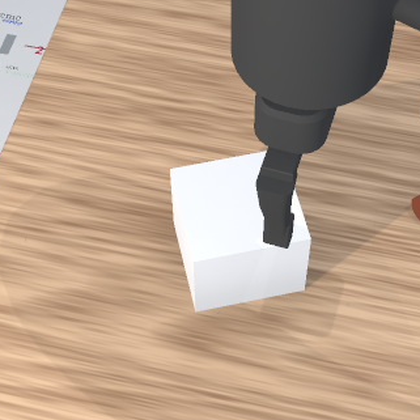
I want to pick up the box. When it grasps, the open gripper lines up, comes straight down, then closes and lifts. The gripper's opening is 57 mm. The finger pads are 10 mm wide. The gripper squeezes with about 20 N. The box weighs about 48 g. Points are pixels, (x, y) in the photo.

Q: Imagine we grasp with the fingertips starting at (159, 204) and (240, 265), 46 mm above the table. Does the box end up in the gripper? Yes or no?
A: No
